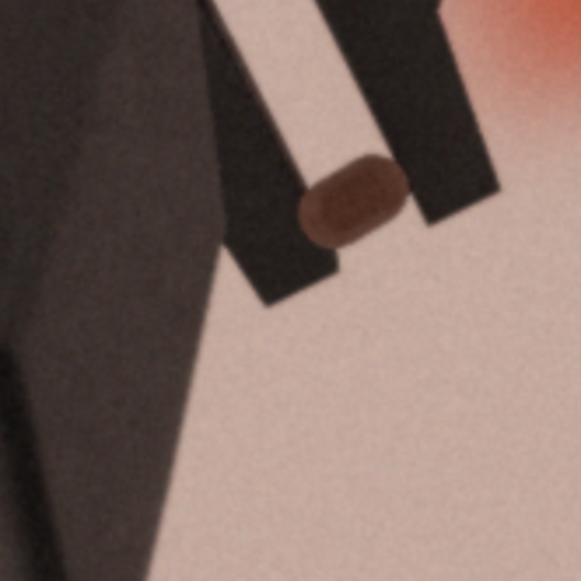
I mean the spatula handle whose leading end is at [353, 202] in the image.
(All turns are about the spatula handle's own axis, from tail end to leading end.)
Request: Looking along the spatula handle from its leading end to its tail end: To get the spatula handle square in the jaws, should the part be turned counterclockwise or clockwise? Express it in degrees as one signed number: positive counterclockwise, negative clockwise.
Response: -4.8
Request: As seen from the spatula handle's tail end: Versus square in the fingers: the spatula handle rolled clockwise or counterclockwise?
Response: clockwise
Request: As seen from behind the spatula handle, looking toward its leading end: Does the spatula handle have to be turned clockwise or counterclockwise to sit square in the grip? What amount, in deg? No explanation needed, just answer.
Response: counterclockwise, 4.8 degrees
